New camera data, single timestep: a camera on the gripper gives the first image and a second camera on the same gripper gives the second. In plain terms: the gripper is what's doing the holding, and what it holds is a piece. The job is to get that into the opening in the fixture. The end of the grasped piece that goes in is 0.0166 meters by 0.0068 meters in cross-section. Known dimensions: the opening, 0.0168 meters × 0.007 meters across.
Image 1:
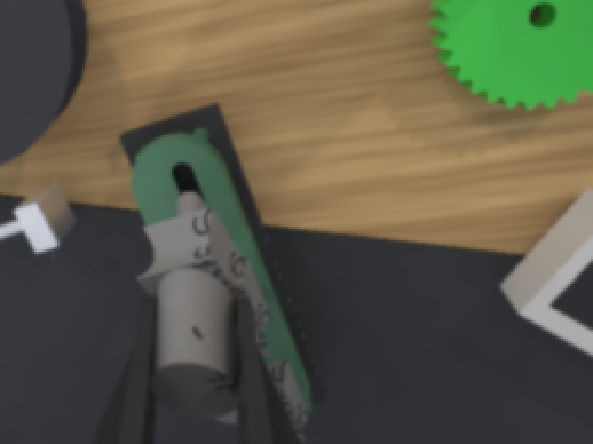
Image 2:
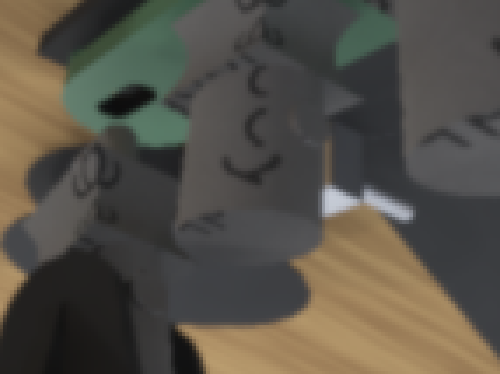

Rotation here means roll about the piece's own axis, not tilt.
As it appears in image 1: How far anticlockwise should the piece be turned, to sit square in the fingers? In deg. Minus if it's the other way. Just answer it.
-24
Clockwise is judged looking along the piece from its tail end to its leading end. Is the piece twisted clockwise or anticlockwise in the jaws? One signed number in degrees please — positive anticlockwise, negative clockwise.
24
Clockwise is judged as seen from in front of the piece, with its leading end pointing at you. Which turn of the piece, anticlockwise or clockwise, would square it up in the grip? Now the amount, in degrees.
24° anticlockwise
